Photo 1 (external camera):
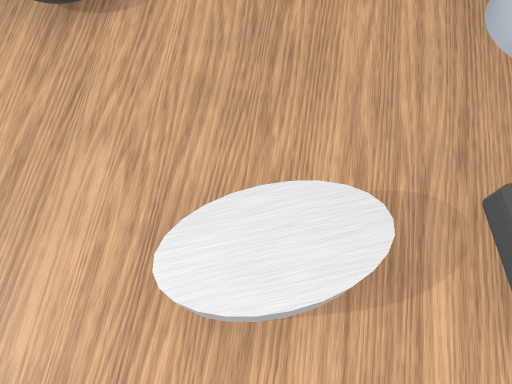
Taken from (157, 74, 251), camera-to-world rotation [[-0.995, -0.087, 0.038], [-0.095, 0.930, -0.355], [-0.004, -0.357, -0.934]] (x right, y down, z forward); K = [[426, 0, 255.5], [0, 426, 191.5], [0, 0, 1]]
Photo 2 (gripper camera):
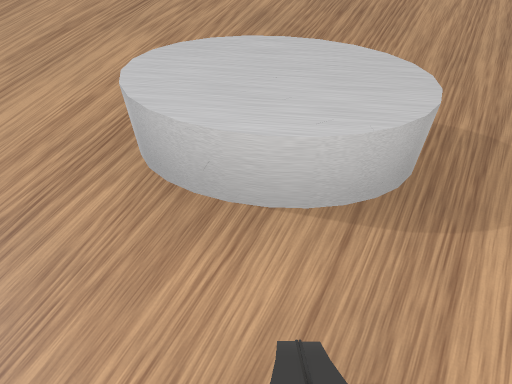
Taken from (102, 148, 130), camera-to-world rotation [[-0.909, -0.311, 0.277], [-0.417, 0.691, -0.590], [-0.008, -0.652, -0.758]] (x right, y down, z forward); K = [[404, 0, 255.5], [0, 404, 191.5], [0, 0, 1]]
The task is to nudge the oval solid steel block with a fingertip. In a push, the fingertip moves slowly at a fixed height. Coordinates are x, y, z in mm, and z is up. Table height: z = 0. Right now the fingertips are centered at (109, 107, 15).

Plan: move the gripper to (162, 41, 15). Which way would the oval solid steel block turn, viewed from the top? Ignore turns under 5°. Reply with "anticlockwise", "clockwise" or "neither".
clockwise
